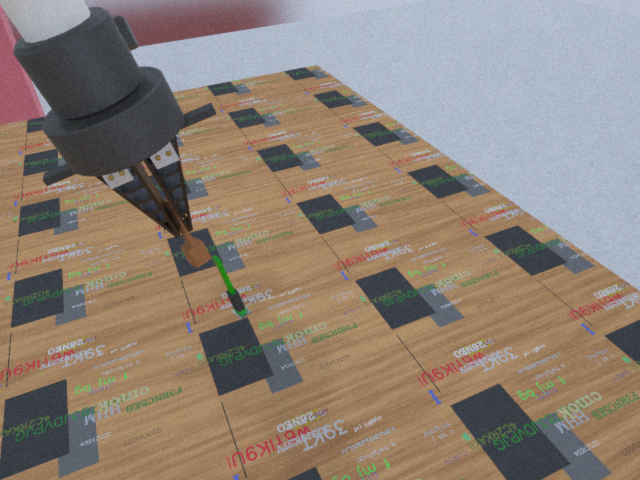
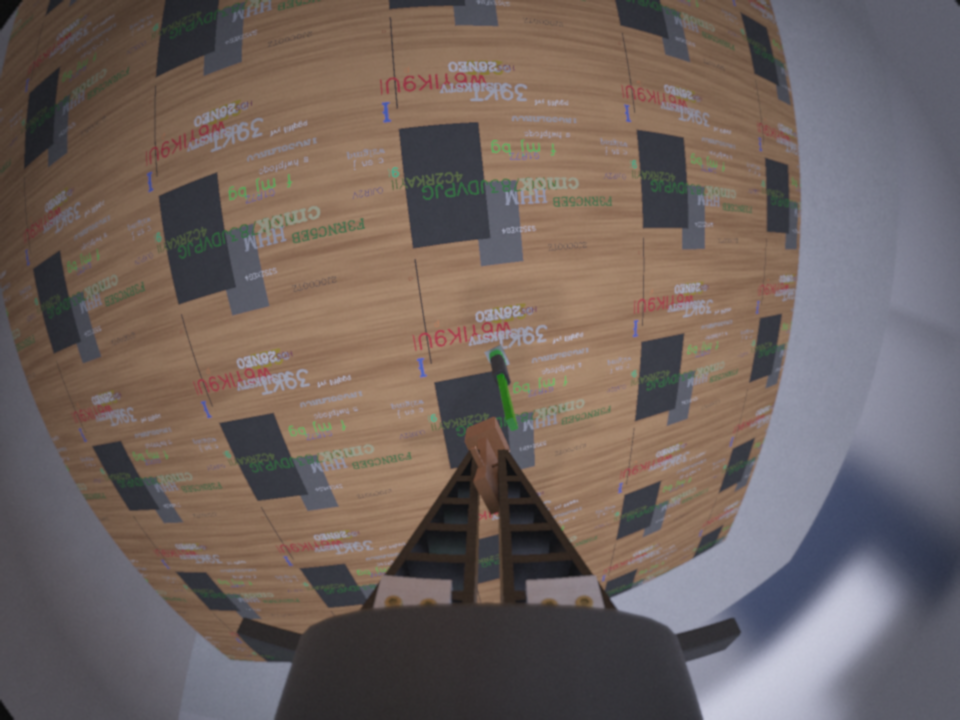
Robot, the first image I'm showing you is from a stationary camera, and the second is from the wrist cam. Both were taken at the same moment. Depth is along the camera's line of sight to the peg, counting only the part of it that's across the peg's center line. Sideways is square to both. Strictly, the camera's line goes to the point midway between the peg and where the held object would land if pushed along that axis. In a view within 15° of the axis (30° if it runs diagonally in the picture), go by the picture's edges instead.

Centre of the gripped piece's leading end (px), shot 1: [200, 261]
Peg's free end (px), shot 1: [215, 258]
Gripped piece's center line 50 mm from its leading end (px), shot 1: [172, 209]
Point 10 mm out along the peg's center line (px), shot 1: [211, 249]
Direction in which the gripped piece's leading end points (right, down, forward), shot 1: [0.35, 0.84, 0.42]
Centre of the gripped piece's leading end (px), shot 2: [488, 439]
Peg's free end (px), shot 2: [512, 424]
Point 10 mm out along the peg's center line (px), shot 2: [514, 437]
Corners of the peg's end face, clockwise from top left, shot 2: [505, 420], [513, 417], [518, 428], [511, 431]
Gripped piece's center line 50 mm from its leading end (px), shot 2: [488, 485]
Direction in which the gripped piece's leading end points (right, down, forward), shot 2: [0.00, -0.13, 0.99]
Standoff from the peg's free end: 5.9 mm
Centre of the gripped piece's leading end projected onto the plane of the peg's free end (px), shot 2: [487, 431]
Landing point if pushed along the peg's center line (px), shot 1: [203, 265]

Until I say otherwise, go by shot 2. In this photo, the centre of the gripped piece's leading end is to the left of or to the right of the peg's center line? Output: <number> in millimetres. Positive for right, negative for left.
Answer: -12.3

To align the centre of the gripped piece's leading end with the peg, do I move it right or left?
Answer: Right

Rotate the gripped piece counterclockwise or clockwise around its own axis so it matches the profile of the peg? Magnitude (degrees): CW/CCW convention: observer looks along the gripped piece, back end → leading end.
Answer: Counterclockwise, 1 degree

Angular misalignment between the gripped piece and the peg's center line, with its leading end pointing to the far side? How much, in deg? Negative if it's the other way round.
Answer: 20

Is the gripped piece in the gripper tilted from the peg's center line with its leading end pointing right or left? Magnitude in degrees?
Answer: Right, 1 degree

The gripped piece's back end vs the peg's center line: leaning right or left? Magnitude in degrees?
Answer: Left, 1 degree

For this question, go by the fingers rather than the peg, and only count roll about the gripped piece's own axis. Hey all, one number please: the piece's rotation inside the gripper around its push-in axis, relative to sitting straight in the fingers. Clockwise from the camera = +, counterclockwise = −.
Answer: -24°

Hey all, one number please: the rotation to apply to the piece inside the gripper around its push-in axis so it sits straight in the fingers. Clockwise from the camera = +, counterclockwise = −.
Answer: 24°

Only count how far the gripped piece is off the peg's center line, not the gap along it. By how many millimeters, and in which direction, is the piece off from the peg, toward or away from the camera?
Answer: 1.6 mm away from the camera
